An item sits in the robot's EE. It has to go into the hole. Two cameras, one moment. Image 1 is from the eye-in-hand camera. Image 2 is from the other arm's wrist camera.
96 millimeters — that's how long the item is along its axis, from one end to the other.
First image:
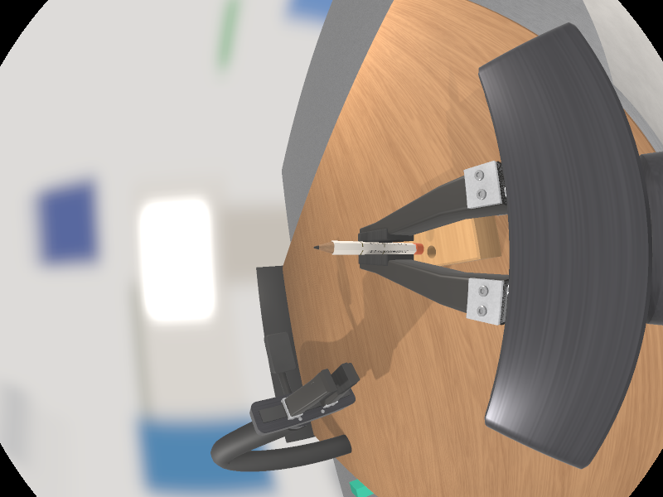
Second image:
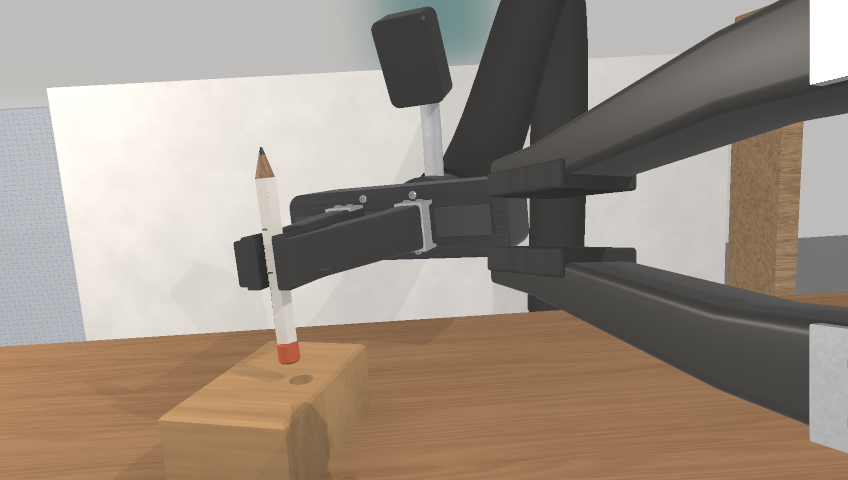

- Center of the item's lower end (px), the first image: [420, 249]
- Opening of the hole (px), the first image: [431, 252]
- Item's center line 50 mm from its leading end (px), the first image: [372, 248]
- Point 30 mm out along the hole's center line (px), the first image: [405, 253]
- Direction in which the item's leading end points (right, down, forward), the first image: [0.92, 0.00, 0.38]
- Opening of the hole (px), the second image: [301, 379]
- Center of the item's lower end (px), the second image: [289, 361]
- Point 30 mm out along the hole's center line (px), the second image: [295, 316]
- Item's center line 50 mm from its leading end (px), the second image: [275, 252]
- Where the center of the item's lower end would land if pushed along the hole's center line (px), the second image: [291, 381]
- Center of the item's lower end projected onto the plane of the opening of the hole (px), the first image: [428, 248]
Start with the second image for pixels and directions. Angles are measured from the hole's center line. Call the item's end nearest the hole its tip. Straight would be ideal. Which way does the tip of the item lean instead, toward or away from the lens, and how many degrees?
Toward the lens, 3°
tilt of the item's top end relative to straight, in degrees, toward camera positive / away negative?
-3°
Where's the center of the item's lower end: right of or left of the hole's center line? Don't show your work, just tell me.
Left
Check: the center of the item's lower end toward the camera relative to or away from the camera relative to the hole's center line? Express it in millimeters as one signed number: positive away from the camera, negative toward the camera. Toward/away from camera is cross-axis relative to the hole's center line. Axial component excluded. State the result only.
-0.9
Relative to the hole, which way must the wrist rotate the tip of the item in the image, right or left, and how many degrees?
Left, 2 degrees
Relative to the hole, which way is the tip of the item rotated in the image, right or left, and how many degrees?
Right, 2 degrees
